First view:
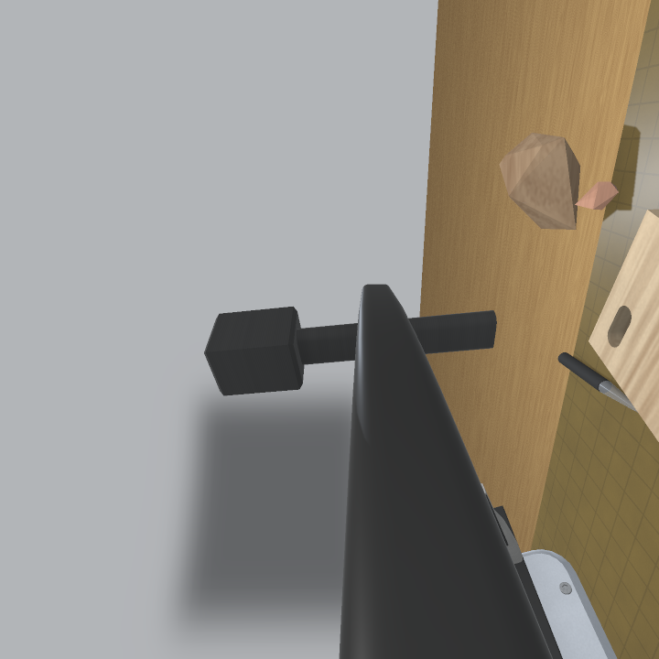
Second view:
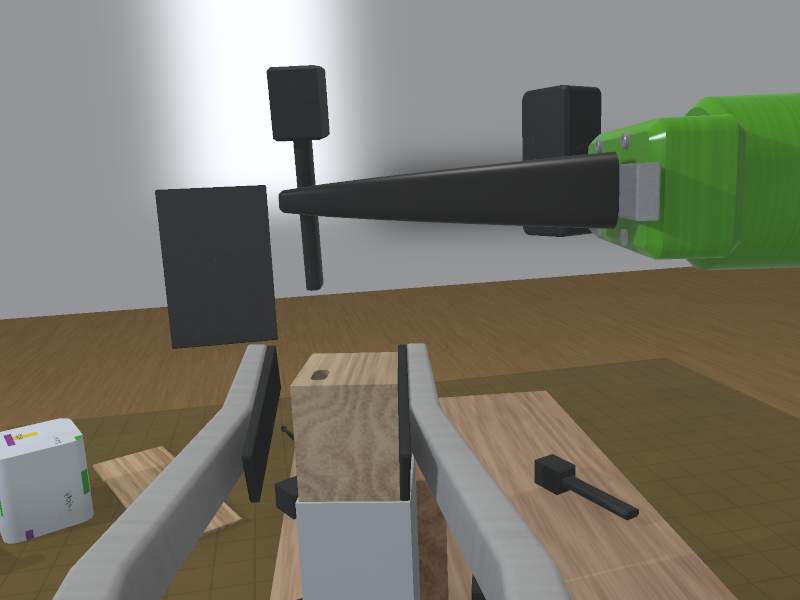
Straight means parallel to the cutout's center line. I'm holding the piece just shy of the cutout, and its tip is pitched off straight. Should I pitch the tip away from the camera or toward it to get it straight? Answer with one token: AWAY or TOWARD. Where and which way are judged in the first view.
AWAY

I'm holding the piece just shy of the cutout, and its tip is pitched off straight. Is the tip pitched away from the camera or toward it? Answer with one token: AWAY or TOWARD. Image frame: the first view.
TOWARD

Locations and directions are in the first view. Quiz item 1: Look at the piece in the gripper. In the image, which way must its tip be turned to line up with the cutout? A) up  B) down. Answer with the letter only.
B
